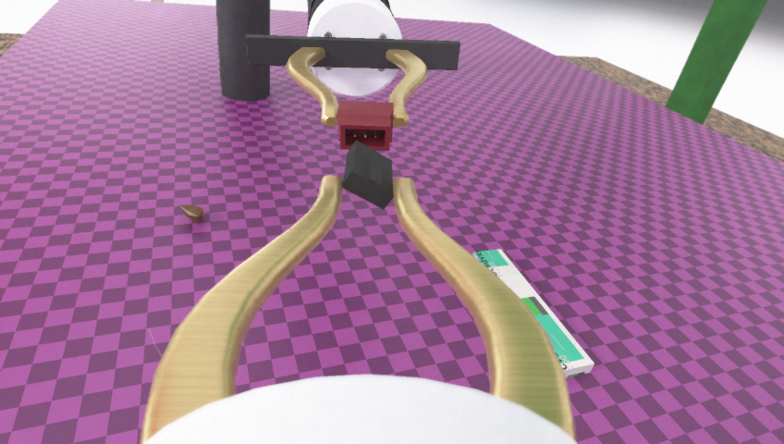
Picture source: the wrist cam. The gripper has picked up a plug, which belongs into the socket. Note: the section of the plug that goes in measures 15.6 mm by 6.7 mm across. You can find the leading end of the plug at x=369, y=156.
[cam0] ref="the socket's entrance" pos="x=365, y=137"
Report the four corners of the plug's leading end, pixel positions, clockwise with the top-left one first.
x=356, y=139, x=391, y=160, x=382, y=173, x=346, y=153
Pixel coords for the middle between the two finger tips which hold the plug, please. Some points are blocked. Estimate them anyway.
x=368, y=182
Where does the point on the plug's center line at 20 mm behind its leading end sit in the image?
x=368, y=185
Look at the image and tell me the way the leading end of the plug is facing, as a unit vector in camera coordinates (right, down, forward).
[-0.02, -0.60, 0.80]
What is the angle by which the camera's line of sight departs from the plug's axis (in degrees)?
29.0°
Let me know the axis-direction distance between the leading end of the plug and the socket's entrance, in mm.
16.8 mm
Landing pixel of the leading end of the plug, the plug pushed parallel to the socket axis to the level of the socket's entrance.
x=369, y=138
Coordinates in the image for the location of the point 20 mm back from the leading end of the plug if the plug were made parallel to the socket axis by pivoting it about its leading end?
x=369, y=183
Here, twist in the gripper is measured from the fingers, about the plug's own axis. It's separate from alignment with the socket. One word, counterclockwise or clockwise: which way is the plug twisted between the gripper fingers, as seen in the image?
clockwise
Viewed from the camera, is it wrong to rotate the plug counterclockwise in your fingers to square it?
No
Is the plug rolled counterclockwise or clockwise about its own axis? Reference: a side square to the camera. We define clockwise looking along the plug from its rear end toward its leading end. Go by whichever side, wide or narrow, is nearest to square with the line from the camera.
clockwise
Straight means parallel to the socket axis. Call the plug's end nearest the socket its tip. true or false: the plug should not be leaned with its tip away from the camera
false
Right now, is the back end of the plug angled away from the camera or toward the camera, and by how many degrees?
Away from the camera, 2.8 degrees
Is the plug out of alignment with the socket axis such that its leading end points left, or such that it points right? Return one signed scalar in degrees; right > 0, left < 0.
0.7
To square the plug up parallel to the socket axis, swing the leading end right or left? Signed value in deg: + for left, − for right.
0.7
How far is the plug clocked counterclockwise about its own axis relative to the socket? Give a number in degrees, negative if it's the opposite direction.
-30.5
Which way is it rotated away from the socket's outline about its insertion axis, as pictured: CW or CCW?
CW
